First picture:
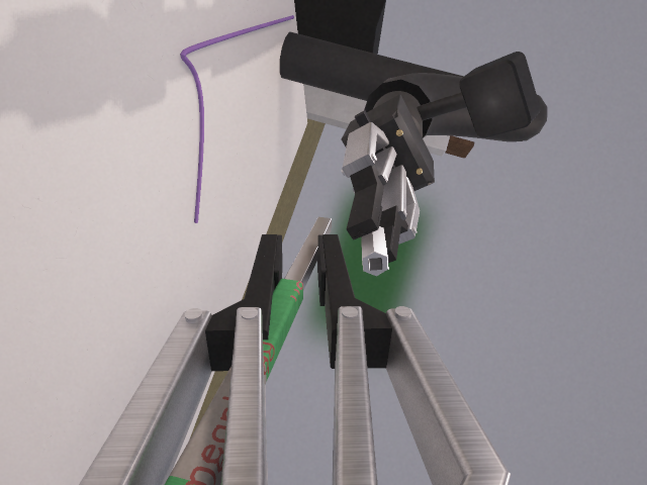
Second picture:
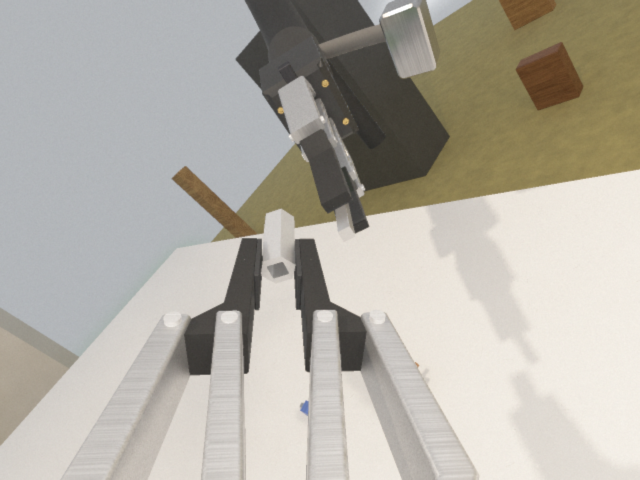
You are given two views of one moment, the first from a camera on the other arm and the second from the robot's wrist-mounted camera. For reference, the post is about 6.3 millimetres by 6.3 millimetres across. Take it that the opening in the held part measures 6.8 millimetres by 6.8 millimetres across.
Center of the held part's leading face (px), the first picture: (375, 264)
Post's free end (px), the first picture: (324, 223)
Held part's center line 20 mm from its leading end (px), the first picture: (373, 244)
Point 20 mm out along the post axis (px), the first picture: (333, 206)
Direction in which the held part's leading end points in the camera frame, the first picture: [-0.07, 0.46, -0.88]
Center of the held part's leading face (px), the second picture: (279, 221)
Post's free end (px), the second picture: (346, 234)
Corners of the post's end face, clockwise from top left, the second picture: (337, 232), (349, 226), (355, 236), (343, 242)
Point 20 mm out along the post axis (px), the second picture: (350, 257)
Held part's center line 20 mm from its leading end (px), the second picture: (278, 250)
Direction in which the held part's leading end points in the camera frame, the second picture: [-0.07, -0.62, 0.79]
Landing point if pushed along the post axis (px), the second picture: (280, 215)
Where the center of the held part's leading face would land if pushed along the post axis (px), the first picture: (373, 271)
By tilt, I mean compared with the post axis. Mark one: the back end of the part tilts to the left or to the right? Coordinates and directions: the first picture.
left
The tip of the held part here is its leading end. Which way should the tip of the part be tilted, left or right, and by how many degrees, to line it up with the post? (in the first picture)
Left, 8 degrees
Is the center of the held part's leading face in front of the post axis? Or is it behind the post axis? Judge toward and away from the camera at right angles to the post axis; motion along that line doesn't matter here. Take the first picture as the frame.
Behind
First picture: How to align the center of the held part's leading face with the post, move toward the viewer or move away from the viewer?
Toward
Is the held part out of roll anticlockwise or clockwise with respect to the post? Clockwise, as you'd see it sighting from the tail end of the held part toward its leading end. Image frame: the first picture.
Clockwise
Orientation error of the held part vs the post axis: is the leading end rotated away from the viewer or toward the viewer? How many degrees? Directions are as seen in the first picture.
4 deg toward
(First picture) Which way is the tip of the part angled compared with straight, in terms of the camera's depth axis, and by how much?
Toward the camera, 4°
